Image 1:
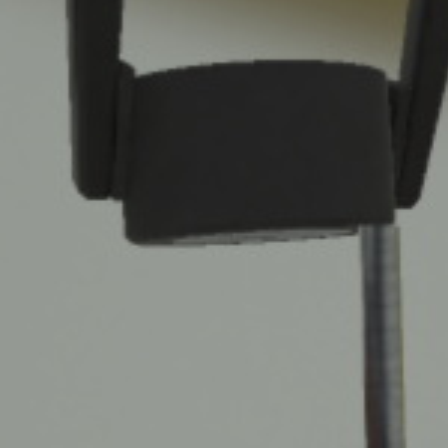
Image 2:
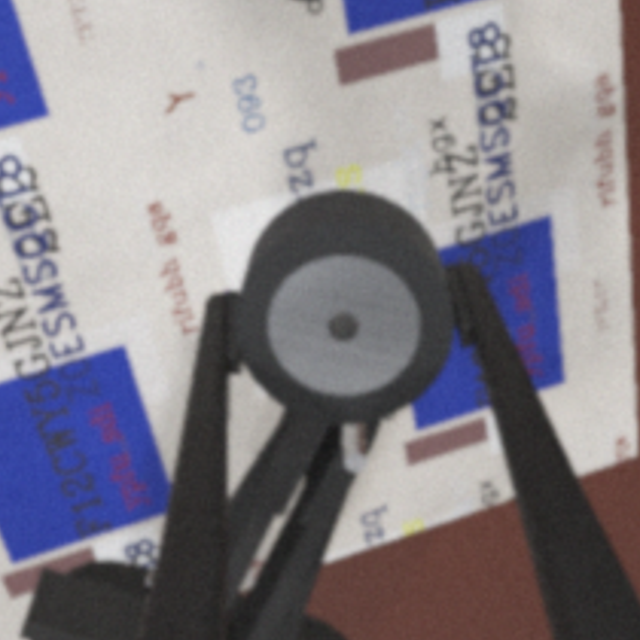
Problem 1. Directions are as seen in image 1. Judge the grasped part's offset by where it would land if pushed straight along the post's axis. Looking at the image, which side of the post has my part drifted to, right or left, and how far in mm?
Left, 11.7 mm
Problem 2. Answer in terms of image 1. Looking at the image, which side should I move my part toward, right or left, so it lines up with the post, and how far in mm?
Right, 11.7 mm
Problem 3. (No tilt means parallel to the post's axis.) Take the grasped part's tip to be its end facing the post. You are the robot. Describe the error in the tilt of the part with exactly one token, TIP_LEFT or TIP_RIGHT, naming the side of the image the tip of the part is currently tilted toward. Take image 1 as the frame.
TIP_RIGHT
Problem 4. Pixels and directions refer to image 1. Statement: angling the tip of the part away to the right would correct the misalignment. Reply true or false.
false
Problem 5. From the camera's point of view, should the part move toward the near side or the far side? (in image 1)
Toward the near side.
